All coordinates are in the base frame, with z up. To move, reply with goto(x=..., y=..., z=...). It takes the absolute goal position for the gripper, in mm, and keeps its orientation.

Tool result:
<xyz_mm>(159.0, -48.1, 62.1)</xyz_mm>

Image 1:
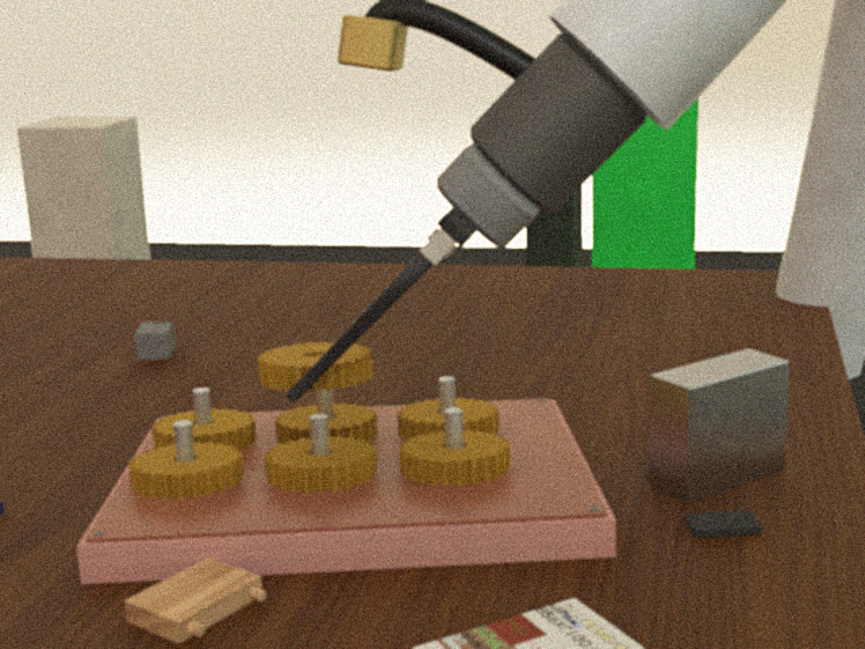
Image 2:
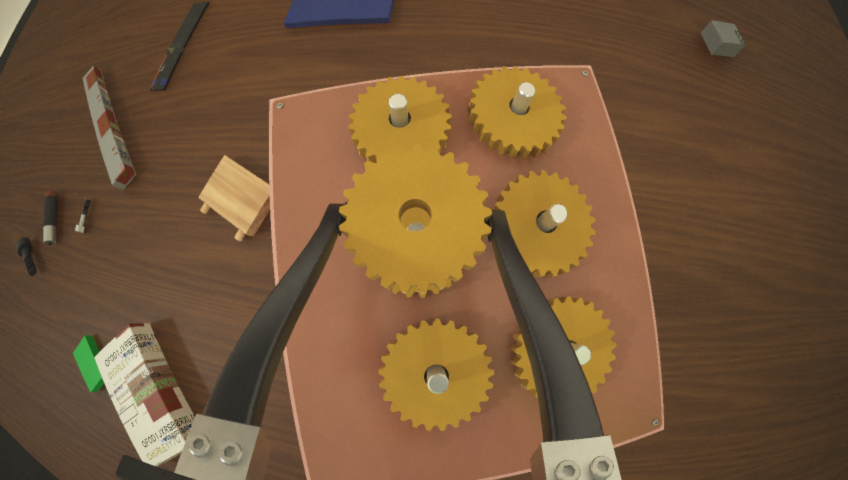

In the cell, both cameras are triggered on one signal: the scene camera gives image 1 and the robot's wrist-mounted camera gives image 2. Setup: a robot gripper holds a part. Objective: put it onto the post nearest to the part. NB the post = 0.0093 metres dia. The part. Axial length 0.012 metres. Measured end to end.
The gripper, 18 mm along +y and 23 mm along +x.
goto(x=182.0, y=-30.1, z=62.1)
